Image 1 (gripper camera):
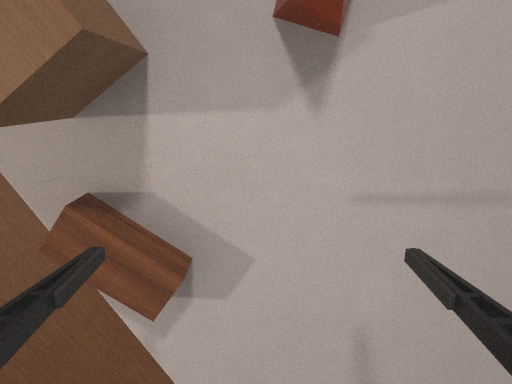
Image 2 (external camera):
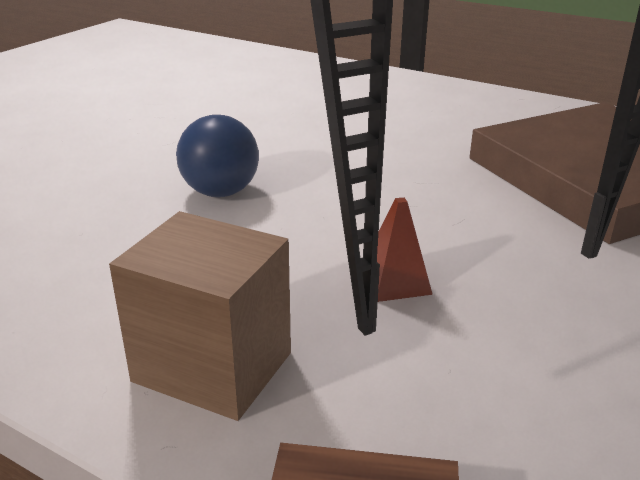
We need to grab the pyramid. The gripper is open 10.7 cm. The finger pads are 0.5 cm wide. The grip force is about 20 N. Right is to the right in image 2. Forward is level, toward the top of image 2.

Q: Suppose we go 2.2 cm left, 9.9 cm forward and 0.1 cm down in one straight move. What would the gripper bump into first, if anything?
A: Nothing
